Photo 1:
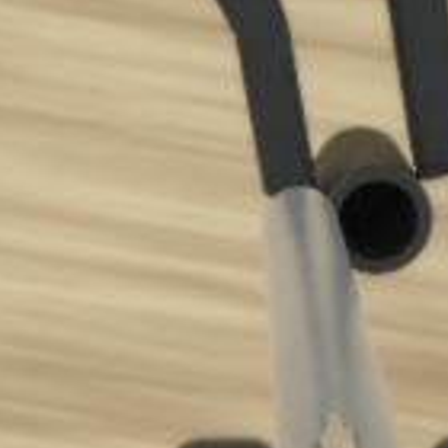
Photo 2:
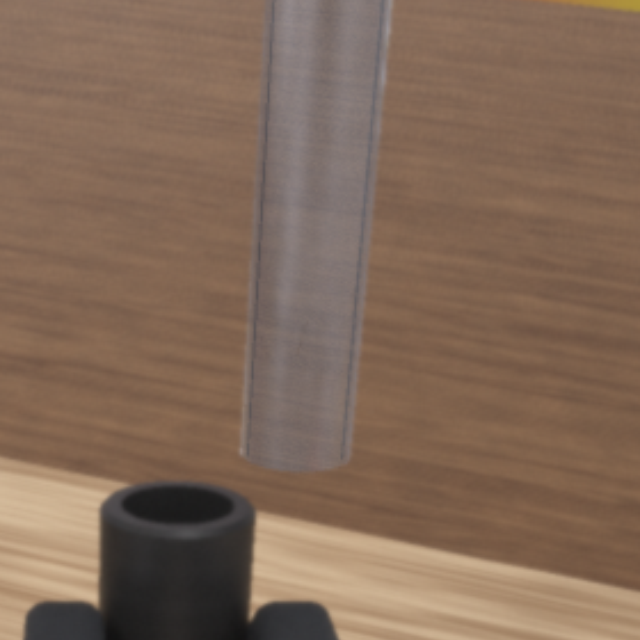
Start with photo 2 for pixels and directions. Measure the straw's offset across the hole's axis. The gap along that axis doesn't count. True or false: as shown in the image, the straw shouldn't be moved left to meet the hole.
False
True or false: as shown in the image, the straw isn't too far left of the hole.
True
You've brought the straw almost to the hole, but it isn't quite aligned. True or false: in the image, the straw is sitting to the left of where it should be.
False
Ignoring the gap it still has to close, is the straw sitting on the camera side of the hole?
Yes
